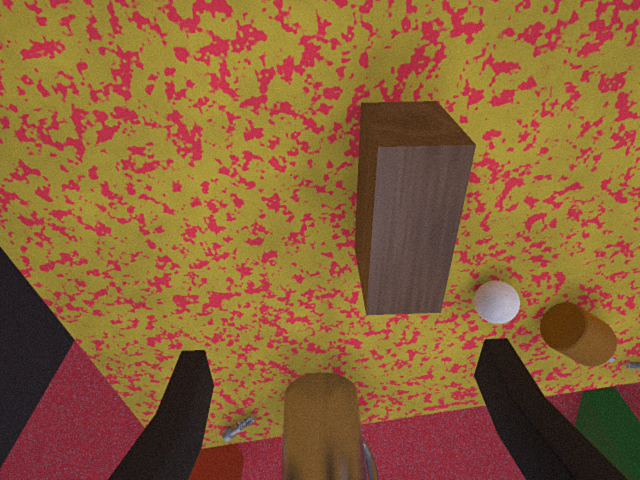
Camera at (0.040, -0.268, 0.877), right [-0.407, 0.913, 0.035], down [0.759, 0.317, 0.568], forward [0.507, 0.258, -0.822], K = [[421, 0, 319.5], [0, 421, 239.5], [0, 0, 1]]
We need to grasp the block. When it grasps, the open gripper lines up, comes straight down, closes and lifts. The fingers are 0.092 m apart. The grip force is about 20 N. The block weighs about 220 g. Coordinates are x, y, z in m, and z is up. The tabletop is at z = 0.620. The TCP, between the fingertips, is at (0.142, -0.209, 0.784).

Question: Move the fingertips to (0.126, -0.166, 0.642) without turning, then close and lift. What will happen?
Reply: It's held firmly, and lifts cleanly.

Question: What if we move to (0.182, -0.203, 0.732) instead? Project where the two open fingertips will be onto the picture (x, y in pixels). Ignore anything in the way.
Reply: (218, 335) and (404, 328)

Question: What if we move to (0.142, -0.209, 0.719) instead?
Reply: (234, 255) and (431, 248)
